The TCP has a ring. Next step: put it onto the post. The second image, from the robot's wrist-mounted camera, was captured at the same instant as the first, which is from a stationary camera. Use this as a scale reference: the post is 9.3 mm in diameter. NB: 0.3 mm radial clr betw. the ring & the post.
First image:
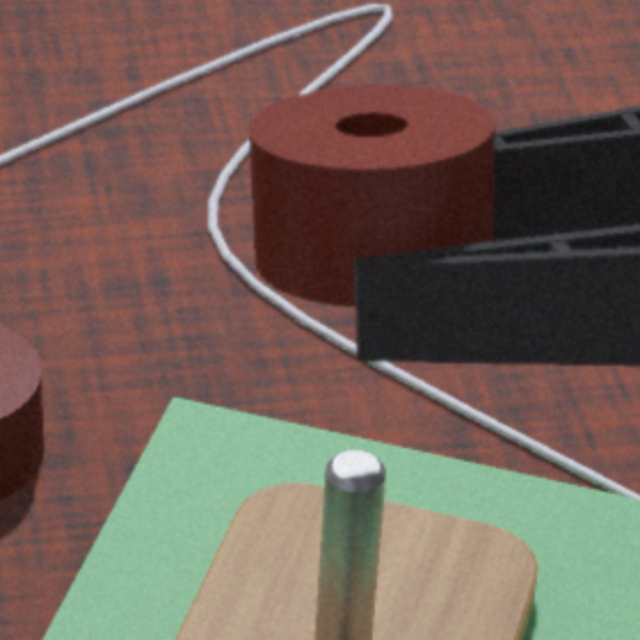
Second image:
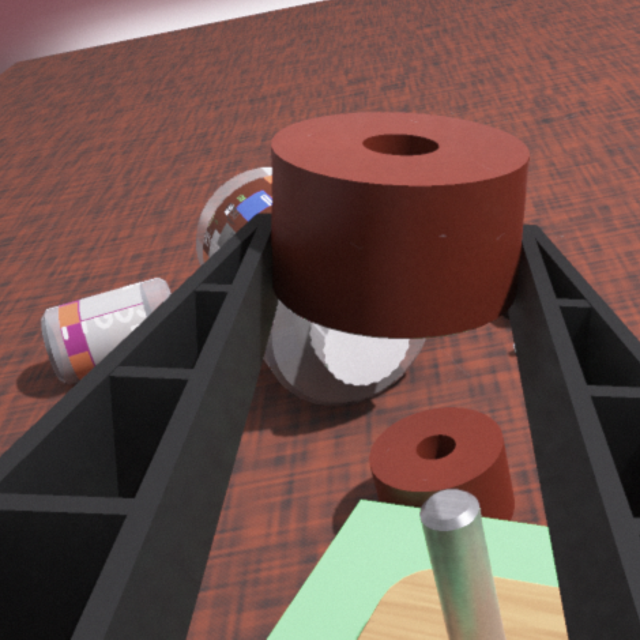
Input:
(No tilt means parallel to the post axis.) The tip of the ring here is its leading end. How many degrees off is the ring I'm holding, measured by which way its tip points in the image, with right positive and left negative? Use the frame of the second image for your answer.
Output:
-13.5°

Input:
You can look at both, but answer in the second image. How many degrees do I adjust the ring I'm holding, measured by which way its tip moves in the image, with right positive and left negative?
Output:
13.5°

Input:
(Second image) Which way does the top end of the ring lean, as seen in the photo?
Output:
Right

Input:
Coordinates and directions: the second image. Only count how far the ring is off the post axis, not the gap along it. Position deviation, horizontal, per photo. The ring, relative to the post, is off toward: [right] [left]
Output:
Left

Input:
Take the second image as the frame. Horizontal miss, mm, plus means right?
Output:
-0.7 mm

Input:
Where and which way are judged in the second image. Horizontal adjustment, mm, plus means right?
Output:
0.7 mm
